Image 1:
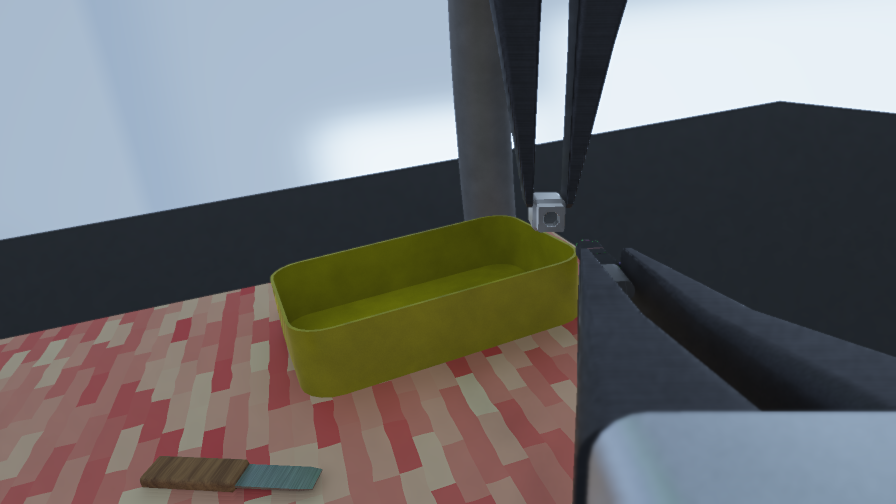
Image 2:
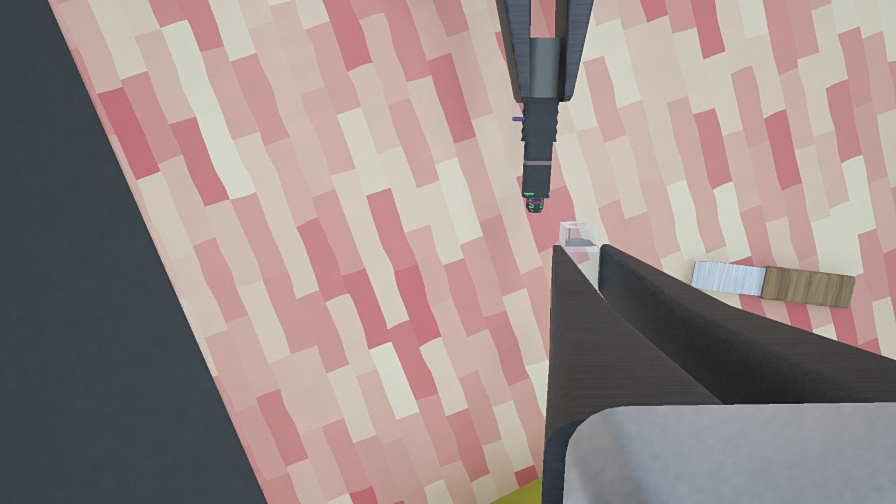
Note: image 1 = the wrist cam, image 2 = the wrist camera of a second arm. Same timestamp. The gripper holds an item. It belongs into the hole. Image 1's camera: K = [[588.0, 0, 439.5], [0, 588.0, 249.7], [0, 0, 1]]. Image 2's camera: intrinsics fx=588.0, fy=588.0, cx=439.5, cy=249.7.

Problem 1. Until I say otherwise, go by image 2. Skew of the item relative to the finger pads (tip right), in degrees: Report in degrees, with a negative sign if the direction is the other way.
-2
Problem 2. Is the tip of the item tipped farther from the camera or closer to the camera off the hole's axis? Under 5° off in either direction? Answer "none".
none
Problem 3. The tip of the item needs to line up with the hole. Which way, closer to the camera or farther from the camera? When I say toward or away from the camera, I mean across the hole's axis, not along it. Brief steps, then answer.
Image 2: tip at [534, 211], hole at [578, 224]
Image 1: tip at [585, 245], hole at [551, 219]
Let g be the gap along the axis, d the offset away from image 2's camera, and s the offset to the right in image 2
s ≈ -14.9 mm
In image 2 it looks 3.9 mm out along the axis: 0.98 g + 0.2 d + 0.01 s = 3.9
In image 1 it looks 5.8 mm across the axis (right is positive): -0.71 d - 0.71 s = 5.8
Solving: g = 2.8 mm, d = 6.7 mm
Final answer: Closer
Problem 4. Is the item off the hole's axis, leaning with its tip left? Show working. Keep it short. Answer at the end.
Tip at [534, 211]
50 mm back along its center line: [543, 61]
If it were straight, that would be at [538, 61]
The difference has a component of 5.2 px right
At about 3.1 px/mm, that's 5.2 / 3.1 = 1.7 mm
Its tail end leans asin(1.7 / 50) = 2° that way, so its tip points left
Final answer: Yes
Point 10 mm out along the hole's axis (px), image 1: [555, 225]
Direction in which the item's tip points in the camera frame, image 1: [0.07, -0.25, 0.97]
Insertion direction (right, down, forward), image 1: [0.04, -0.28, 0.96]
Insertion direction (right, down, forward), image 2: [0.01, 0.97, 0.24]
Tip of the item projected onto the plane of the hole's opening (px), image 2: [534, 219]
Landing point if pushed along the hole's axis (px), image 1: [583, 243]
